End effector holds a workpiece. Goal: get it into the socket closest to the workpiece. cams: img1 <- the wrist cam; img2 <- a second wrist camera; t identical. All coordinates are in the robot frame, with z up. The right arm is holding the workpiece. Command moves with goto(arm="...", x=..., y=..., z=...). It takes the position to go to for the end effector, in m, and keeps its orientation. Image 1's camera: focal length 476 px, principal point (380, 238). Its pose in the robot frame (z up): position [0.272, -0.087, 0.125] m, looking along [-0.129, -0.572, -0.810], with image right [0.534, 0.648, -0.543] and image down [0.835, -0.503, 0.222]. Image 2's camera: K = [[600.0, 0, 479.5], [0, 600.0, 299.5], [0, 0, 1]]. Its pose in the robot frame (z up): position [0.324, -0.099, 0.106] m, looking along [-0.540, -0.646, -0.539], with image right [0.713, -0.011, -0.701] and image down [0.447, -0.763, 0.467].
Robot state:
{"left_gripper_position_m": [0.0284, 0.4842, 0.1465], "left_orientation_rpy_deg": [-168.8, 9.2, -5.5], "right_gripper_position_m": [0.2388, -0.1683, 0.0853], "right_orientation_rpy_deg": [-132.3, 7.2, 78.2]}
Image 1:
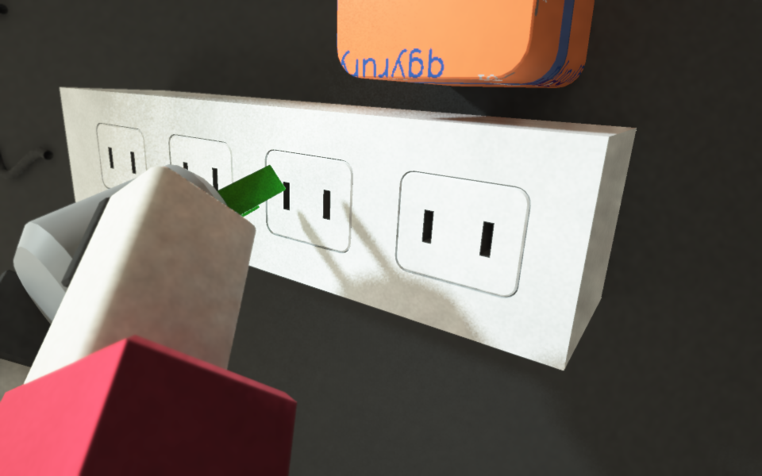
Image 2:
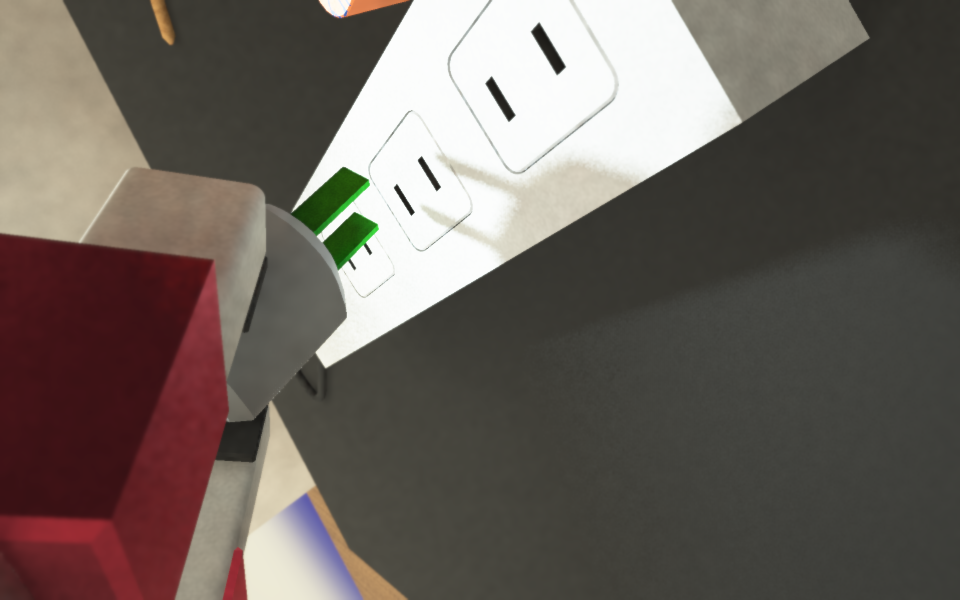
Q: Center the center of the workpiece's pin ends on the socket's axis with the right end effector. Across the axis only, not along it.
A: goto(arm="right", x=0.2447, y=-0.1673, z=0.0853)
